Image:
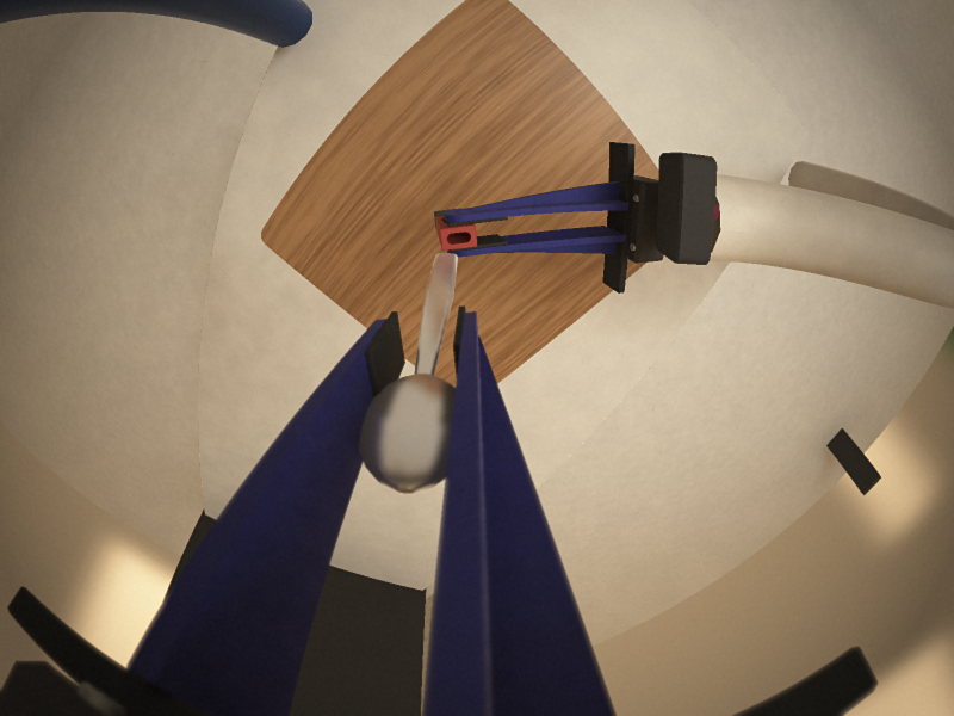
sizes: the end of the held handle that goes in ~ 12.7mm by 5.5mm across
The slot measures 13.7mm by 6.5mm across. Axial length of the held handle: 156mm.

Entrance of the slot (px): (458, 238)
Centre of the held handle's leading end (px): (446, 255)
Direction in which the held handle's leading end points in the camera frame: [-0.01, -0.54, 0.84]
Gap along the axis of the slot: 1.1 mm
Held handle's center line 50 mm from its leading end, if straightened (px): (457, 288)
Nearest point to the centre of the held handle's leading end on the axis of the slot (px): (459, 238)
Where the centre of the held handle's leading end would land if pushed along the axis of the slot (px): (446, 255)

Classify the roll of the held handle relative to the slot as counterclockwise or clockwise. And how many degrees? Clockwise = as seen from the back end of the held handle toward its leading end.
Clockwise, 8.0°

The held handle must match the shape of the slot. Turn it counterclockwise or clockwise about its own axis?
Counterclockwise

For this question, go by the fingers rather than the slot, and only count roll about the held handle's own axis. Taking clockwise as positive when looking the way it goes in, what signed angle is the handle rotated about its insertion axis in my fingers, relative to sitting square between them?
8.0°

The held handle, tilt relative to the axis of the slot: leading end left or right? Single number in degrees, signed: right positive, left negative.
+8.3

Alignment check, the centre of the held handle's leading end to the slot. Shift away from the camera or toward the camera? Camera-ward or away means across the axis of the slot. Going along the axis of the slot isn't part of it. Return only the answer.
Toward

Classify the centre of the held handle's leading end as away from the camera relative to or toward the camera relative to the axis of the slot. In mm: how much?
Away, 6.8 mm
